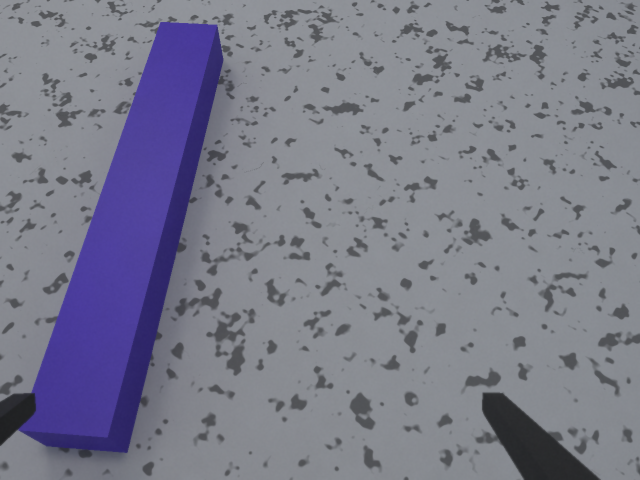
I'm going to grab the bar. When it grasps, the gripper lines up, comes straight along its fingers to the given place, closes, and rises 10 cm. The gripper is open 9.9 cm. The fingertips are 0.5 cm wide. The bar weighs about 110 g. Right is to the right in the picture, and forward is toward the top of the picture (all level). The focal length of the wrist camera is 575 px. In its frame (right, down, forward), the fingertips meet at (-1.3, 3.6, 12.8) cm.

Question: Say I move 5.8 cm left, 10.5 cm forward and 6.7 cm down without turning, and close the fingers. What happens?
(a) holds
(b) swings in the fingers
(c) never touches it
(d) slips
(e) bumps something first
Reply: a

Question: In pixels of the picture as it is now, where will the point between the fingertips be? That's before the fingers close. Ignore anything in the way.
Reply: (147, 198)

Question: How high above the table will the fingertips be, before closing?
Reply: 1.0 cm

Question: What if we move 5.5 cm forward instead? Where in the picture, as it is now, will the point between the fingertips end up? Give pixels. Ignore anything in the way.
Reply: (270, 201)

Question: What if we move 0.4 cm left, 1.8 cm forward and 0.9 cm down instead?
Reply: (248, 340)

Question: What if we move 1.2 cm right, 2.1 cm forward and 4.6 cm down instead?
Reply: (313, 378)

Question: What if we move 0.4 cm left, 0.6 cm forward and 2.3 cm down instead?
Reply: (254, 403)

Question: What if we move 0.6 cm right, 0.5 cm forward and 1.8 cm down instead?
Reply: (291, 403)

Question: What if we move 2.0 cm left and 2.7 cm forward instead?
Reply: (185, 291)
